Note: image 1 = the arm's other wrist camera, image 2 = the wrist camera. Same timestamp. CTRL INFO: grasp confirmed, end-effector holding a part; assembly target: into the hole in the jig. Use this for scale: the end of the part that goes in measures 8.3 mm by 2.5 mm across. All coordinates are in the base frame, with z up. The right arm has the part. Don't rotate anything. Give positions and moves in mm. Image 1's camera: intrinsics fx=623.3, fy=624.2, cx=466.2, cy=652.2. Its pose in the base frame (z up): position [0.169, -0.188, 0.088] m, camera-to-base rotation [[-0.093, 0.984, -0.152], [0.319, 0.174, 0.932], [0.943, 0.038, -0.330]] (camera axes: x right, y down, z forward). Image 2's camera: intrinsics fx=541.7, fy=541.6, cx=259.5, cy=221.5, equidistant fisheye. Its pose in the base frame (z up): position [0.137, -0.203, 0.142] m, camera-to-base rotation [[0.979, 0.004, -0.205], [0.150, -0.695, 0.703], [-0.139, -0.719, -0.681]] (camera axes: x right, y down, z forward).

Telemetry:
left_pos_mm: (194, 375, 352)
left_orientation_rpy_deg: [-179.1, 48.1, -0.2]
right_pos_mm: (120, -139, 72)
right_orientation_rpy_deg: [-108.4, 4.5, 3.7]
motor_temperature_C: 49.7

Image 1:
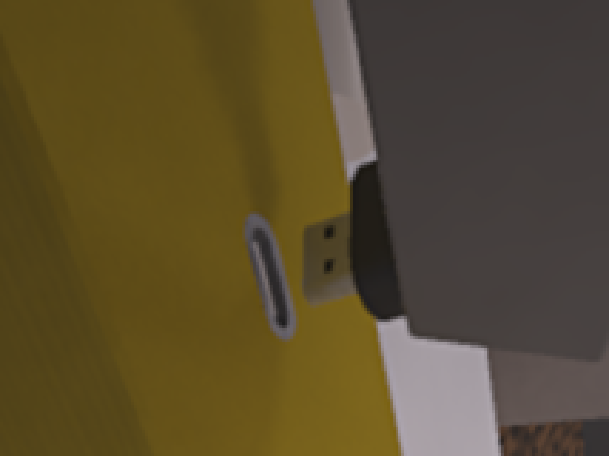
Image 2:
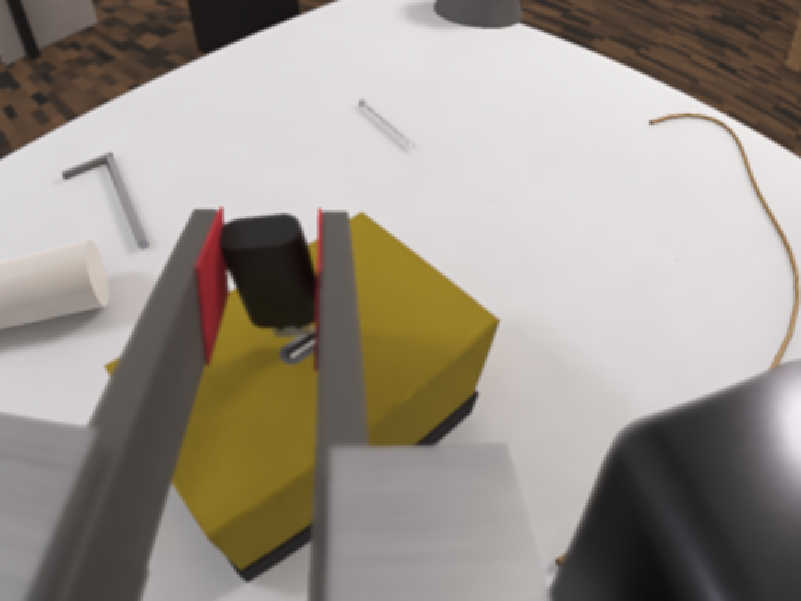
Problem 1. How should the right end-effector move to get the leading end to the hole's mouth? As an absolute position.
(122, -140, 69)
